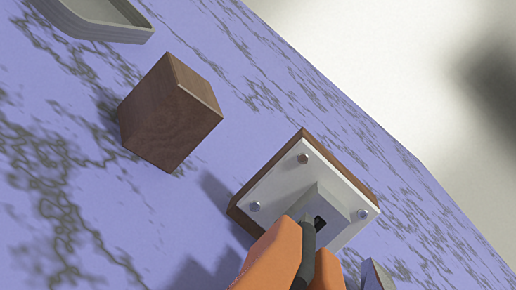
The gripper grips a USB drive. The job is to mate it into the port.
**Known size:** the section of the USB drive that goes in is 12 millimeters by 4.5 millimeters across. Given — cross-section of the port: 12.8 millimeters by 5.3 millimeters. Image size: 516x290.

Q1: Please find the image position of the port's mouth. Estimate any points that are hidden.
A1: [311, 229]
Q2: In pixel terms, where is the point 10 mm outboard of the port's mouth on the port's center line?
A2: [311, 239]
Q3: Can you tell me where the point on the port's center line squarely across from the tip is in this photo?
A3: [311, 239]
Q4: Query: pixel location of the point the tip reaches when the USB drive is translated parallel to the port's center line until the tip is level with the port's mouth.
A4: [299, 216]
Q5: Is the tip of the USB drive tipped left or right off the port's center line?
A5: Right
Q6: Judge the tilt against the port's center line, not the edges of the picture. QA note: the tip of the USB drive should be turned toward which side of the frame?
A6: Left
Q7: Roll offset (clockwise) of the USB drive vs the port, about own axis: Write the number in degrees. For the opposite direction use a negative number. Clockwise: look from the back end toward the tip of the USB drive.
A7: -1
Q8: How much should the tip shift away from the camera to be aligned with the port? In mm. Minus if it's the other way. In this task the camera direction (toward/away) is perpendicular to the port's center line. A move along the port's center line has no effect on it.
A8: 5.6
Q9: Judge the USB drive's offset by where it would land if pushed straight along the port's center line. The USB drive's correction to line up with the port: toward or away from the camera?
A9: Away
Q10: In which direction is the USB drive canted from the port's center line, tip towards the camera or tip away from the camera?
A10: Away
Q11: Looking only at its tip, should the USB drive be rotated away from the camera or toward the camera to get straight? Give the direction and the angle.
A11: Toward the camera, 2°
